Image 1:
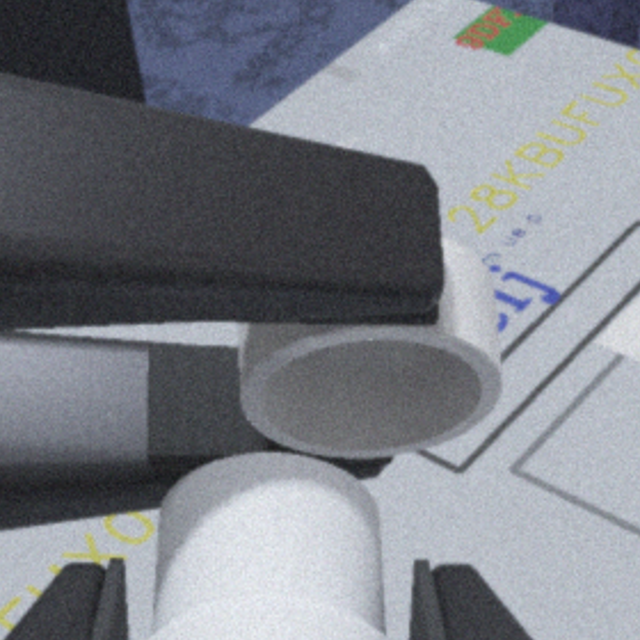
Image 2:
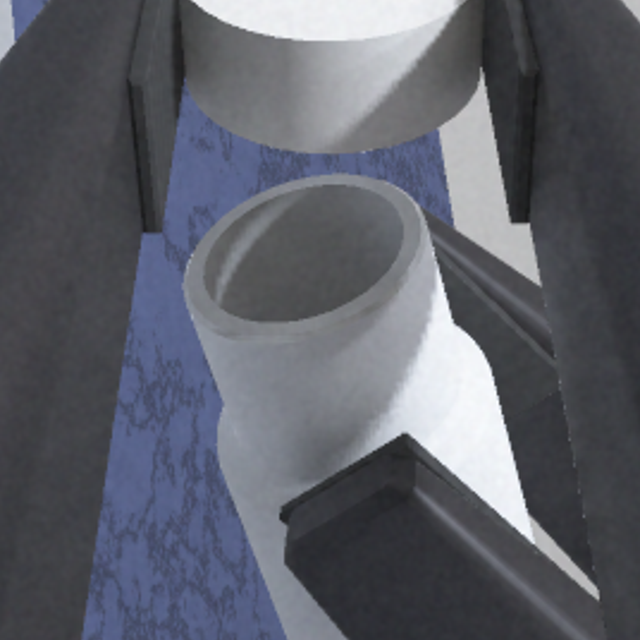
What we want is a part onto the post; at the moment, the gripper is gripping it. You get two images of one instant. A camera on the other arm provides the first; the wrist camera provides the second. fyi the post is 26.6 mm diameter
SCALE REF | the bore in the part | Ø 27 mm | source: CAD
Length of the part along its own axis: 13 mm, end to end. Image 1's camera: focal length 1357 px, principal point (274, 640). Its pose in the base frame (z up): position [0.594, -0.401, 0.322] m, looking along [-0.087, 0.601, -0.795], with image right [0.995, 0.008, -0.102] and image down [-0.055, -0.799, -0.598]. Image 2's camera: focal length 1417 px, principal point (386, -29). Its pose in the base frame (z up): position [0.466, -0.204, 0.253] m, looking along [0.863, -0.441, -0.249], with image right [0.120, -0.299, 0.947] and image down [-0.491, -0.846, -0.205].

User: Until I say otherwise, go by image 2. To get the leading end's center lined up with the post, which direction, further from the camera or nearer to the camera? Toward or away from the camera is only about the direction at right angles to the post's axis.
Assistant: Nearer
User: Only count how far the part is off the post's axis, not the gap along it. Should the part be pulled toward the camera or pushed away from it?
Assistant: pulled
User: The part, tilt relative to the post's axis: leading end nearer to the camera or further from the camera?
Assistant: Further
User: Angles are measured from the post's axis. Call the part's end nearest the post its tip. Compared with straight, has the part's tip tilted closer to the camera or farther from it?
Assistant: Farther from the camera.
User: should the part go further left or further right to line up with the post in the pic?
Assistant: further left
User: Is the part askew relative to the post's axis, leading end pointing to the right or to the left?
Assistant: Left
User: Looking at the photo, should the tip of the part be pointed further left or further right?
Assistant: It should be pointed further right.
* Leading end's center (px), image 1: (370, 399)
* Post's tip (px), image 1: (269, 521)
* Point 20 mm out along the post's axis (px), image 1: (269, 396)
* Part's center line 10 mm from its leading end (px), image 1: (367, 328)
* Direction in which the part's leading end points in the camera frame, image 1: [0.02, 0.94, -0.33]
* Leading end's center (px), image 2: (334, 66)
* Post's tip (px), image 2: (303, 249)
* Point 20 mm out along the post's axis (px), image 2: (253, 93)
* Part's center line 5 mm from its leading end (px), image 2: (333, 27)
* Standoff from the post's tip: 14.0 mm
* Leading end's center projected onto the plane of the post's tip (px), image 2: (363, 169)
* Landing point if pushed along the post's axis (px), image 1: (375, 489)
